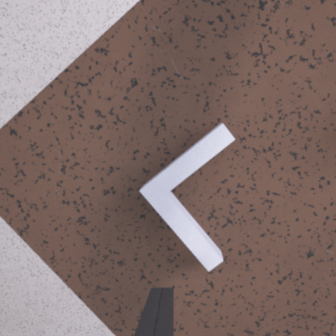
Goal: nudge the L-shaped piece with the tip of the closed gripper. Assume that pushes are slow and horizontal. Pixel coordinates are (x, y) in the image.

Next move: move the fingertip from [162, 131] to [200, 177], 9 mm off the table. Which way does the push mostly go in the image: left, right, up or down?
down

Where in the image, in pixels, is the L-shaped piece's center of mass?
[187, 195]

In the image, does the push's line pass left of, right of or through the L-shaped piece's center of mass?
Right of it

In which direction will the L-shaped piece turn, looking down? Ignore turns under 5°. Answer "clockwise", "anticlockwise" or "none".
clockwise
